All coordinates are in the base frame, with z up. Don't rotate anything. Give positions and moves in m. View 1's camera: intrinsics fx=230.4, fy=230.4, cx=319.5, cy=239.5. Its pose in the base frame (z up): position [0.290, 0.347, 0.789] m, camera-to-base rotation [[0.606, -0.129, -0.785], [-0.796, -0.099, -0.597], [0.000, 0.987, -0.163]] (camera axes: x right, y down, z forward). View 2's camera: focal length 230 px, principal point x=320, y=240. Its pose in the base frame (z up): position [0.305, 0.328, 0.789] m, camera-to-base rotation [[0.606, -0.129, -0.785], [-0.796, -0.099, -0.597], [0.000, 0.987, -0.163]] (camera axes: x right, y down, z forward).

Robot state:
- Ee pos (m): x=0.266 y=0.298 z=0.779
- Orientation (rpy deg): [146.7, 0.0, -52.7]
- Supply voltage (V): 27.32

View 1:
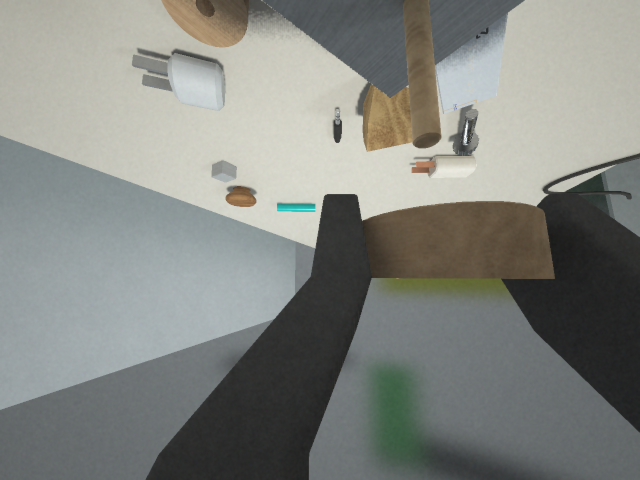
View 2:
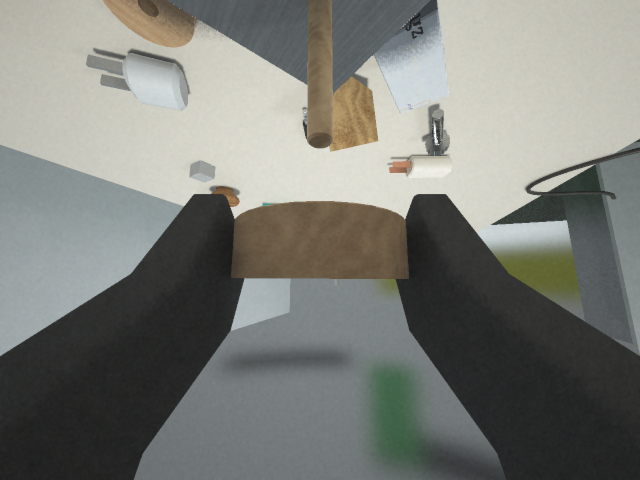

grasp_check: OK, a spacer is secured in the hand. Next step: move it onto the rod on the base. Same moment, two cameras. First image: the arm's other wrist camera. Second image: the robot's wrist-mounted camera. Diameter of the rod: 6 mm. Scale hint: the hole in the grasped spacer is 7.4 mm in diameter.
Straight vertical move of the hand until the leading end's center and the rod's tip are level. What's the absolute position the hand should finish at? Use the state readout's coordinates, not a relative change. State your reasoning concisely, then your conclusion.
Now at x=0.266 y=0.298 z=0.779
Move by x=0.000 y=0.000 z=-0.020
x: 0.266 + 0.000 = 0.266
y: 0.298 + 0.000 = 0.298
z: 0.779 - 0.020 = 0.759
So: x=0.266 y=0.298 z=0.759

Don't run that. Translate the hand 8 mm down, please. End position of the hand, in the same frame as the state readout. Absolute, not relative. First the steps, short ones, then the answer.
Now at x=0.266 y=0.298 z=0.779
Move by x=0.000 y=0.000 z=-0.008
x: 0.266 + 0.000 = 0.266
y: 0.298 + 0.000 = 0.298
z: 0.779 - 0.008 = 0.771
So: x=0.266 y=0.298 z=0.771
